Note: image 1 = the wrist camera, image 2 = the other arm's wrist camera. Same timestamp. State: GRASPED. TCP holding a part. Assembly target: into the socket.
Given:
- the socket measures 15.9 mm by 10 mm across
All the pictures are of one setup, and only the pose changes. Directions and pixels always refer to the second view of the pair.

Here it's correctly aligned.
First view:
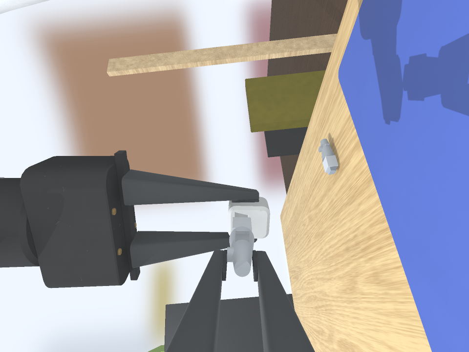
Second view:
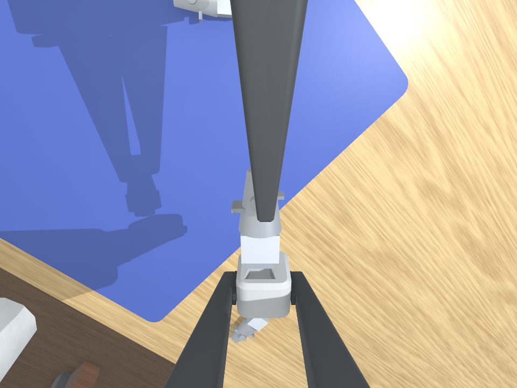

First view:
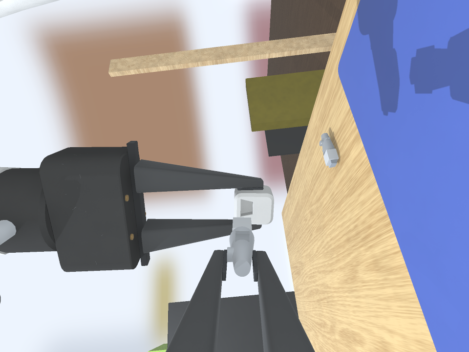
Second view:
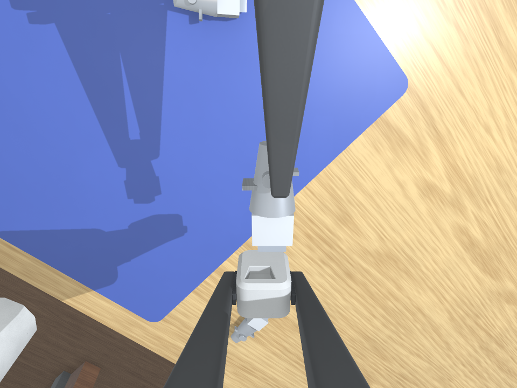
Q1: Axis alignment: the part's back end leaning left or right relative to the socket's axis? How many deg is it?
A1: 0°
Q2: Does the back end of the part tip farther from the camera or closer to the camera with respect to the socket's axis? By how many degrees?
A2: 0°
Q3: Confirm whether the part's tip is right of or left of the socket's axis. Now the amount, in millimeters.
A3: 5.9 mm right
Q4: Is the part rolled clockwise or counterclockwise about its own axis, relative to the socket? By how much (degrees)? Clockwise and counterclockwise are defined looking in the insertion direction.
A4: 0°
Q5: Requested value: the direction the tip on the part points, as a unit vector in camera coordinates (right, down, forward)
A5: [0.00, 0.91, 0.41]

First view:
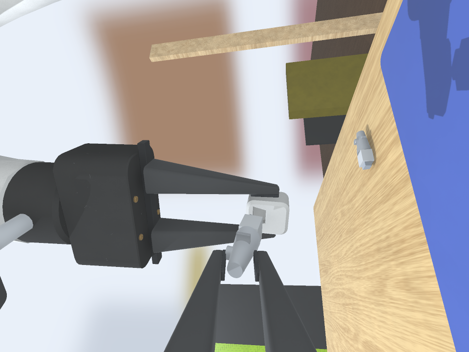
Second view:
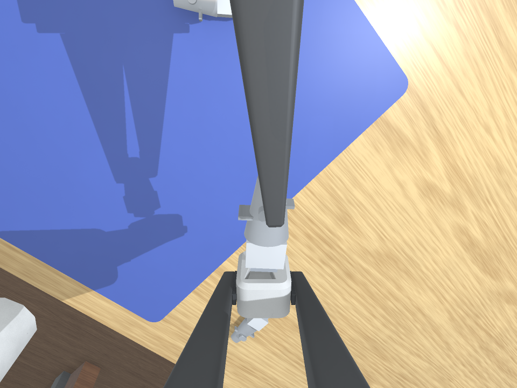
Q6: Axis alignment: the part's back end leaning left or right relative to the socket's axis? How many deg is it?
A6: 3° right
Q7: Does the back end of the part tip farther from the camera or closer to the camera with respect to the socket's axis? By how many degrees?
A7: 8° closer
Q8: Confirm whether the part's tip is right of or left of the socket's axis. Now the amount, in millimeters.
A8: 1.9 mm right
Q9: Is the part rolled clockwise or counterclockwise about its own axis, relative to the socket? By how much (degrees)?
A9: 0°
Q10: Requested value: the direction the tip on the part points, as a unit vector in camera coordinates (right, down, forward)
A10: [-0.05, 0.84, 0.54]
